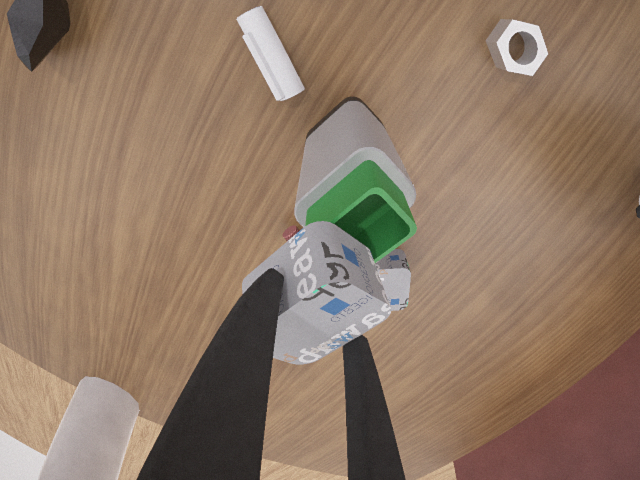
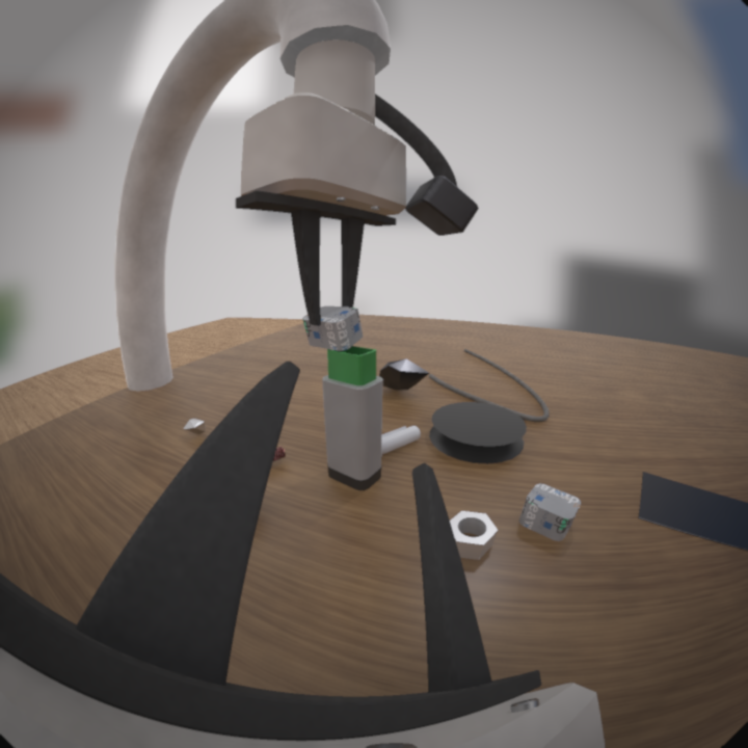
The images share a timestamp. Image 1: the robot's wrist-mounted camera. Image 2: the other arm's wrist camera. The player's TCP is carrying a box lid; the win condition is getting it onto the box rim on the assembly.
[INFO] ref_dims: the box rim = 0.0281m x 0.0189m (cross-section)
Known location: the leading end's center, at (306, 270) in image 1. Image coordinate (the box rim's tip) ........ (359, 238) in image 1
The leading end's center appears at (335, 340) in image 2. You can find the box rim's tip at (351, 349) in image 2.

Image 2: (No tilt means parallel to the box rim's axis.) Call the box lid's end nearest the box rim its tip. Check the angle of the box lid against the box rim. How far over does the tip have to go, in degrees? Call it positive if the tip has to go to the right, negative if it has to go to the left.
-10°

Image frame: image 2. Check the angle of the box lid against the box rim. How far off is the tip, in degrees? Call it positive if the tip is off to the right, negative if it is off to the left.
+10°

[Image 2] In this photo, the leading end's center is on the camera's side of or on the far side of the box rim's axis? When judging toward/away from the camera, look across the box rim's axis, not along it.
Far side

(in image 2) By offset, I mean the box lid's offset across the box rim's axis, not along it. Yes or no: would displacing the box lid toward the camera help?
Yes

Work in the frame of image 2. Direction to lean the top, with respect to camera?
Away from the camera.

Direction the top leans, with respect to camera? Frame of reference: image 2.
Toward the camera.

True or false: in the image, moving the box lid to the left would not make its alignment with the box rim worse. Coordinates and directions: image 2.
False
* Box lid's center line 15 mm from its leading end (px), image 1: (314, 315)
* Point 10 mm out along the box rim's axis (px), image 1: (362, 260)
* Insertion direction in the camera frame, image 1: [0.02, -0.55, 0.83]
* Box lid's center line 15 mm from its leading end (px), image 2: (331, 319)
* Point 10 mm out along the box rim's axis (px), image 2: (351, 334)
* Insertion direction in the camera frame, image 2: [0.00, 0.96, 0.29]
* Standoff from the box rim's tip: 3.4 mm
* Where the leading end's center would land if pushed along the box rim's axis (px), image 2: (335, 345)
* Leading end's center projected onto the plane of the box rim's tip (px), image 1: (306, 263)

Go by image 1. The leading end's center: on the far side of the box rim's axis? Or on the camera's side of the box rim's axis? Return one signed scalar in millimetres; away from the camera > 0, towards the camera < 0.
8.2

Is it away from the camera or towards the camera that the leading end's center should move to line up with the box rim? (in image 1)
Towards
